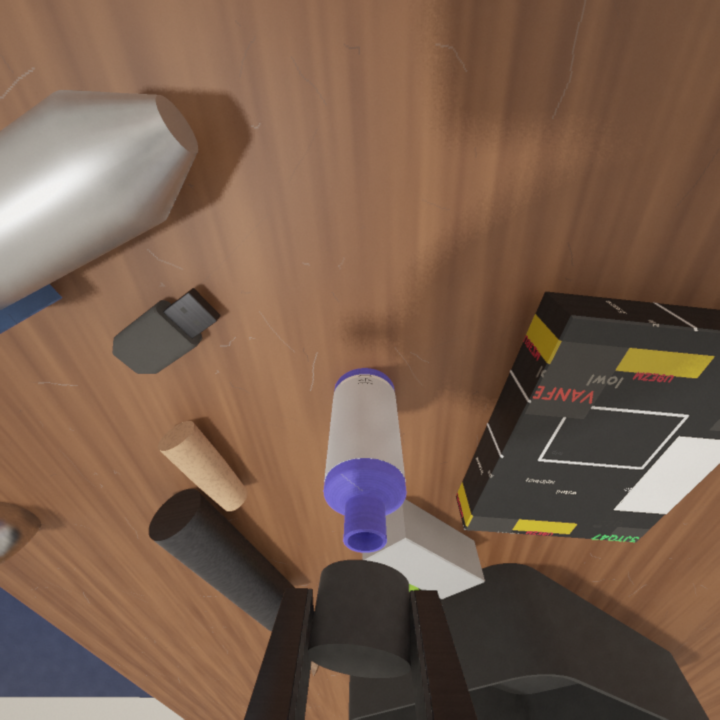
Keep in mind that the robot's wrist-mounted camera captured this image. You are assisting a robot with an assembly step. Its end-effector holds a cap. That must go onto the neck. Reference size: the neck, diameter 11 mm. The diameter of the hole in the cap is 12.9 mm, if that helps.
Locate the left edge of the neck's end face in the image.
(343, 541)
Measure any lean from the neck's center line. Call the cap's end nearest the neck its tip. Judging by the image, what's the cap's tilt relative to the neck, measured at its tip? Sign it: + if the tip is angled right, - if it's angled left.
5°
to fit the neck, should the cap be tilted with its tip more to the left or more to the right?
left
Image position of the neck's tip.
(365, 541)
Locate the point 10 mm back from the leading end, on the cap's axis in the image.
(359, 641)
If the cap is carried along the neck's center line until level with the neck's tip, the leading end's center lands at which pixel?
(364, 516)
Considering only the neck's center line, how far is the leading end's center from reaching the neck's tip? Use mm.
13.6 mm
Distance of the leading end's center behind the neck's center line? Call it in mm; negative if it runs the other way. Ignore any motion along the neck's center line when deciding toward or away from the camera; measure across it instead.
-11.0
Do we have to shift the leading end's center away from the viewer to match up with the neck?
Yes
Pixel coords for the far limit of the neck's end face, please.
(365, 553)
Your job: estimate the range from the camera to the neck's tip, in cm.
9.9 cm
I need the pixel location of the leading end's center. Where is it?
(364, 580)
